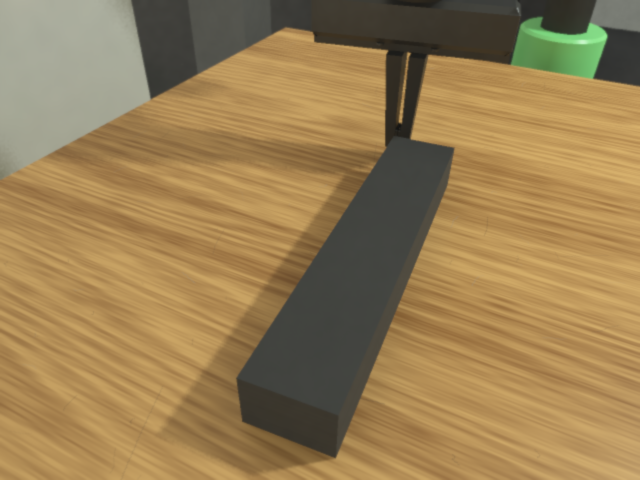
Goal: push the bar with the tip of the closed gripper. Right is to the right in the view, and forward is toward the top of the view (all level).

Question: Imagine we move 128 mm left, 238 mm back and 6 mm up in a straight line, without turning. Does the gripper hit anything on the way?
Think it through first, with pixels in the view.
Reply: Path of the gripper's tip: (397, 145) to (115, 445)
Height above the table: 11 mm to 17 mm
After 15 mm, a finger hits the bar at (393, 136).
Answer: Yes
